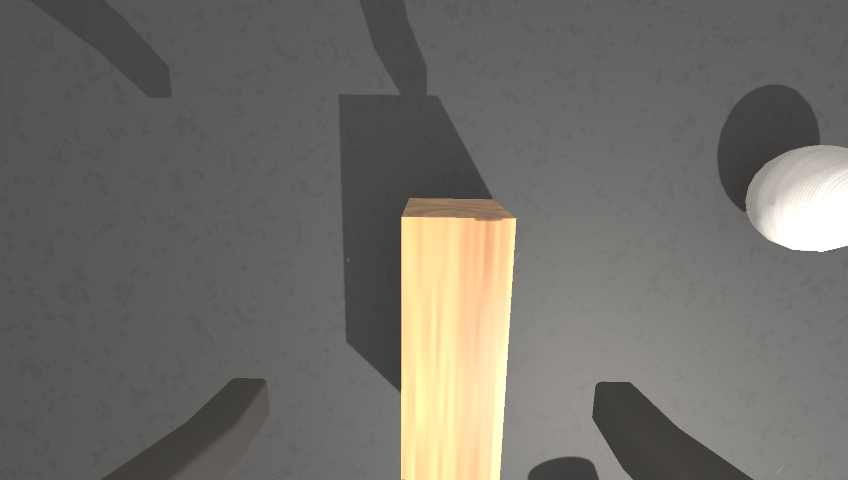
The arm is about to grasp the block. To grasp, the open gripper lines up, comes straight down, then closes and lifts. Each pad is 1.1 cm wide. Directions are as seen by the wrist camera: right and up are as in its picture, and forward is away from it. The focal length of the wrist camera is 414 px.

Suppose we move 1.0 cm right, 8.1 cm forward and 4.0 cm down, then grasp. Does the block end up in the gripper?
Yes

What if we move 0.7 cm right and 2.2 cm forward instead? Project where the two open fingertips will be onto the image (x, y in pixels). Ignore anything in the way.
[320, 369] and [586, 372]
